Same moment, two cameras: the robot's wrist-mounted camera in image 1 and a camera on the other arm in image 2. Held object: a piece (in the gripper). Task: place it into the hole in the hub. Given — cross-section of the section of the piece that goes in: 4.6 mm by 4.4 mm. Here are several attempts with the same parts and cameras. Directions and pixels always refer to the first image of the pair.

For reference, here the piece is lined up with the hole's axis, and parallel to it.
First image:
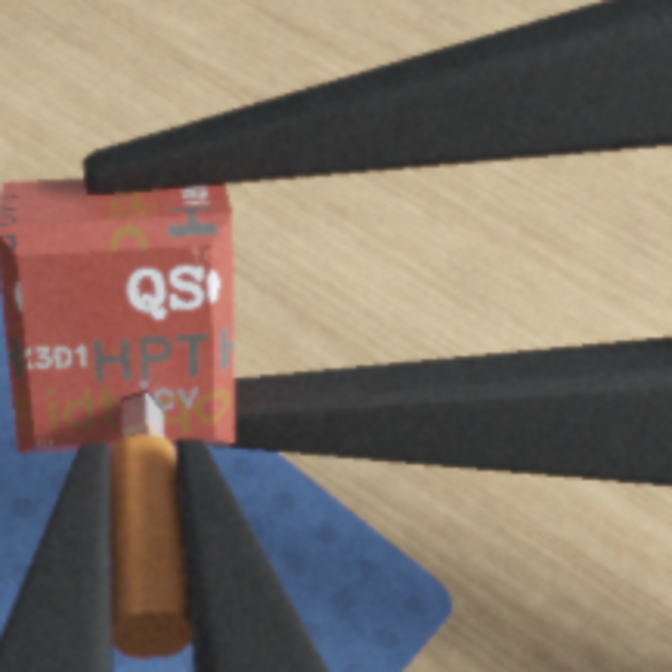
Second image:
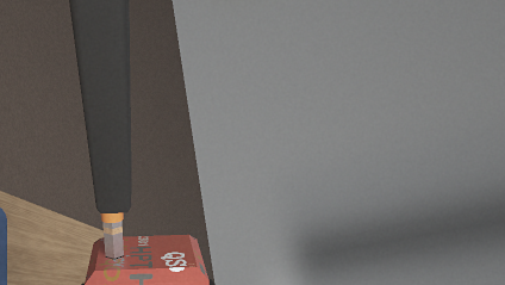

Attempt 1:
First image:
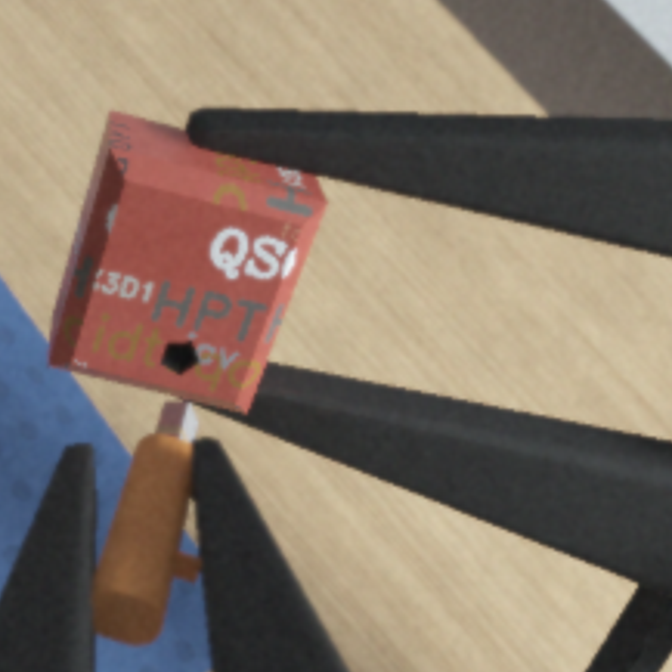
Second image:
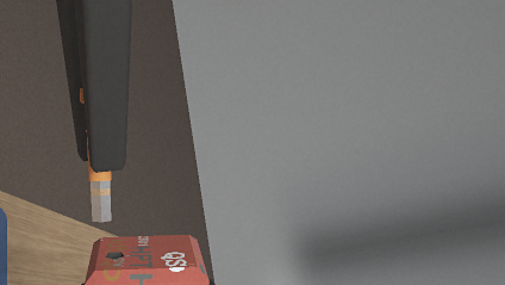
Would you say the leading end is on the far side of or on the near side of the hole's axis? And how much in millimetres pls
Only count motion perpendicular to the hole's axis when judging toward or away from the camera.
far side, 2.4 mm

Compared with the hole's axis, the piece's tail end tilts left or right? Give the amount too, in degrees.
left, 10 degrees

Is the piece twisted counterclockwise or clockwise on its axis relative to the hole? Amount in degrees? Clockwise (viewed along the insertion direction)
counterclockwise, 3 degrees

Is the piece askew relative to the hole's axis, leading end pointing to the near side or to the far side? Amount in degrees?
far side, 5 degrees

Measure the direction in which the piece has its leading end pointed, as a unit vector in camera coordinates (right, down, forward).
[0.19, -0.43, 0.88]

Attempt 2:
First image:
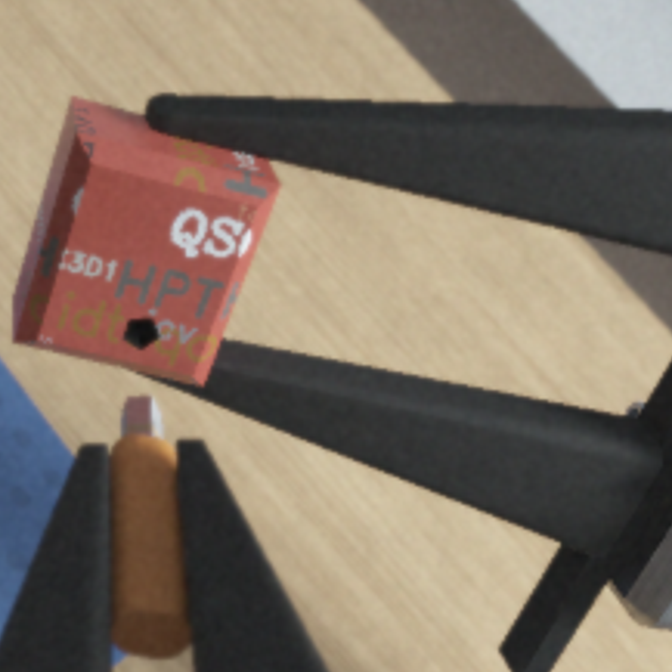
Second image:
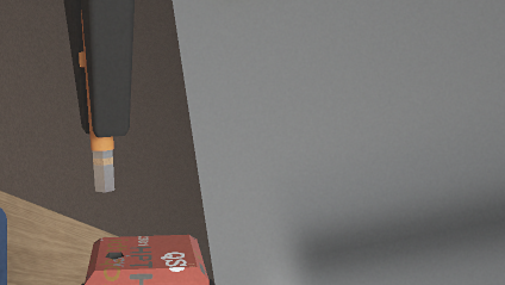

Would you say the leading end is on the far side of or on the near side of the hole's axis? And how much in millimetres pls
far side, 0.7 mm

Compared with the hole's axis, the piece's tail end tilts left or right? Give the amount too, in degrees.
left, 3 degrees

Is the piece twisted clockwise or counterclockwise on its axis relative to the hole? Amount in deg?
counterclockwise, 6 degrees

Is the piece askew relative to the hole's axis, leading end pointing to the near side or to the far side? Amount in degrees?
far side, 2 degrees

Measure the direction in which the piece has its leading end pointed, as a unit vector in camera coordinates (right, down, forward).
[0.01, -0.49, 0.87]
